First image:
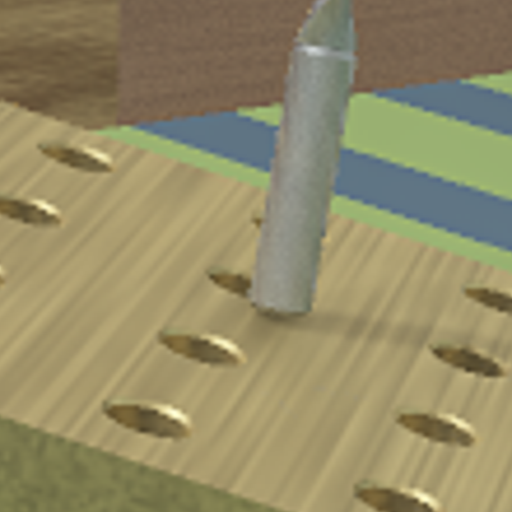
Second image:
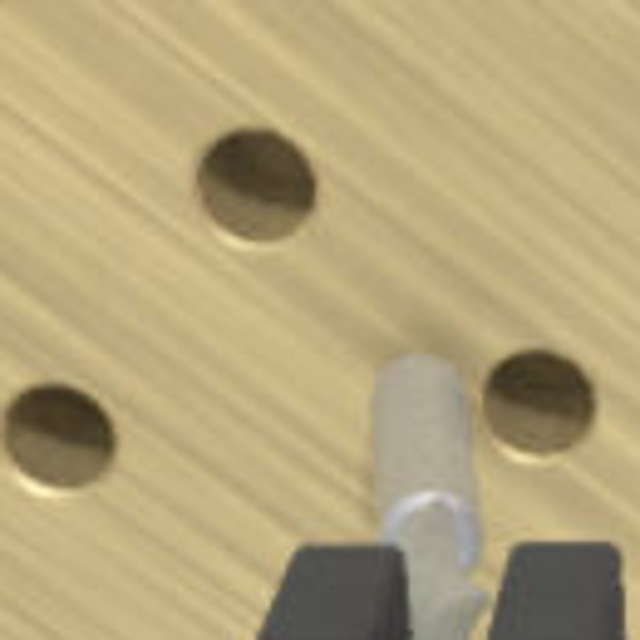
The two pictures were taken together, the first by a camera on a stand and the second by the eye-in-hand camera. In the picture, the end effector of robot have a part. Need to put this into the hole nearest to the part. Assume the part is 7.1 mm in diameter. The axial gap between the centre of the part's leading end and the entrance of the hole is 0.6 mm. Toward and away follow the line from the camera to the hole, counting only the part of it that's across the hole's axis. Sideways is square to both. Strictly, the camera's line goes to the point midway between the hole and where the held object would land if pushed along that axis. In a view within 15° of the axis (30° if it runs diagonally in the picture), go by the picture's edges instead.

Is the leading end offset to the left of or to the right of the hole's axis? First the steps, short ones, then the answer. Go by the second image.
Leading end at (418, 395), hole at (537, 406)
Gap along the axis ≈ 0.6 mm
Pushed straight in, it lands at (420, 392)
Its miss has a component of 116.1 px left
Scale that way ≈ 13.19 px/mm
Offset = 116.1 / 13.19 = 8.8 mm
Answer: Left

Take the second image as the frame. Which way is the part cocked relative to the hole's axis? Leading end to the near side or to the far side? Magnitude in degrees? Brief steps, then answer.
If it were straight, the part would be seen about 23° from end-on
It's seen about 20° from end-on
Its tail end leans 23 - 20 = 3° to the near side, so its leading end points to the far side
Answer: 3 deg to the far side

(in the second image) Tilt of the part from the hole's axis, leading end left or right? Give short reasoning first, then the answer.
Leading end at (418, 395)
30 mm back along its center line: (432, 548)
If it were straight, that would be at (357, 555)
The difference has a component of 68.7 px right
At about 15.08 px/mm, that's 68.7 / 15.08 = 4.6 mm
Its tail end leans asin(4.6 / 30) = 9° that way, so its leading end points left
Answer: Left
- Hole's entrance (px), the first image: (248, 284)
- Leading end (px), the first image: (279, 310)
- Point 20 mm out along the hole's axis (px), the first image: (295, 117)
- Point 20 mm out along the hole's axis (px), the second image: (509, 509)
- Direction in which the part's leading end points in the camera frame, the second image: [-0.17, -0.43, 0.88]
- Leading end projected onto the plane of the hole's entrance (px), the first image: (277, 315)

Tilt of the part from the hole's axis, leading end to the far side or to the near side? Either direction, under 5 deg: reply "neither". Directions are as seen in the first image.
Near side

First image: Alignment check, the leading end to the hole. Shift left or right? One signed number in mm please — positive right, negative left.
-4.1

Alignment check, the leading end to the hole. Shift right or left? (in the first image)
Left
